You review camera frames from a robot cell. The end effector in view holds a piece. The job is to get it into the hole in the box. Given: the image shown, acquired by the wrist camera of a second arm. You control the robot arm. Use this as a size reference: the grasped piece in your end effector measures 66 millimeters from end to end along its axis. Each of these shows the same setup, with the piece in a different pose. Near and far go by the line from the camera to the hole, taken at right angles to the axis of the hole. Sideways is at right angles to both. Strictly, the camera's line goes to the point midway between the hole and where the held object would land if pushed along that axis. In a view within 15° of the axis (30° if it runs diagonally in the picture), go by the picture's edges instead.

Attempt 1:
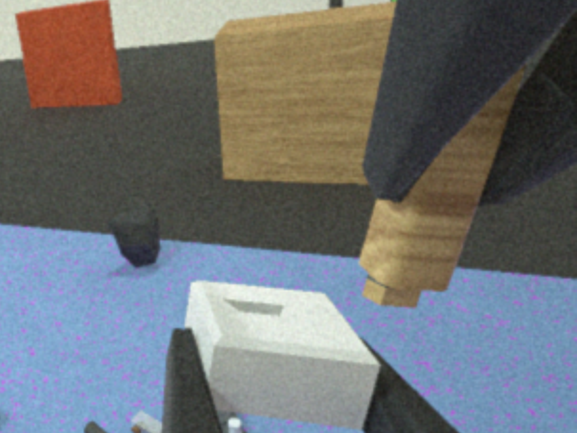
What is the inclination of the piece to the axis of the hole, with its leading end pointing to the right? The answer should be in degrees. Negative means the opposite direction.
-1
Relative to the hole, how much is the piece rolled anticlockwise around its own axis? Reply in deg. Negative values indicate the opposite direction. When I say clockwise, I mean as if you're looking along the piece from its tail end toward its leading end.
5
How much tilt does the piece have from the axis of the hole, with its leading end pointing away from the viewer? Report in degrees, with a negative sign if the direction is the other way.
1
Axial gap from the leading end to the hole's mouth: 1.1 mm

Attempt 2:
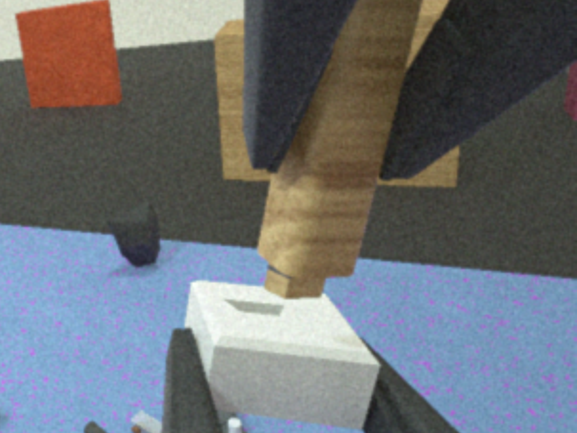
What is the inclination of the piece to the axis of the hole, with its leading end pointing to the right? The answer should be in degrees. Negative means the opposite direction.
0
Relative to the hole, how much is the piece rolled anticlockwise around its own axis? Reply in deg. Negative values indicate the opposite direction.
16
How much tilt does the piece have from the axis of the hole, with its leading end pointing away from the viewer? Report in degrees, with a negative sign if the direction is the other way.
0
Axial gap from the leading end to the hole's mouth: 10.8 mm

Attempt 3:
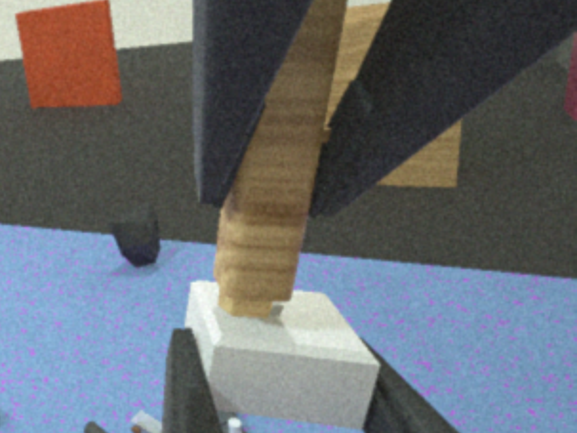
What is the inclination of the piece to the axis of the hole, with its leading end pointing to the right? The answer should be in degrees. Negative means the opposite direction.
1
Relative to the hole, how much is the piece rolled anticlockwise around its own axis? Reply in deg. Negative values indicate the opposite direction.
1
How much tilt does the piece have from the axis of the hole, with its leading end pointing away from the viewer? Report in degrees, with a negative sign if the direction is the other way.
3
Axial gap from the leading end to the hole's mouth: 0.4 mm

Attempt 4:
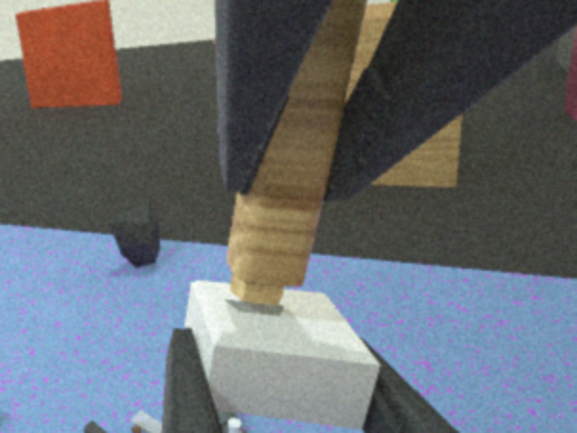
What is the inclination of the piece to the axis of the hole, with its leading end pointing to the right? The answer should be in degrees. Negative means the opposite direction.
0
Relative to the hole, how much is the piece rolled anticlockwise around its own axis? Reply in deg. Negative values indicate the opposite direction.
0
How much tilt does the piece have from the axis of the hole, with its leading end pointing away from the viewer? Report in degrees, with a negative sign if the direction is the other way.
0
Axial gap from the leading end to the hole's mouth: 2.1 mm
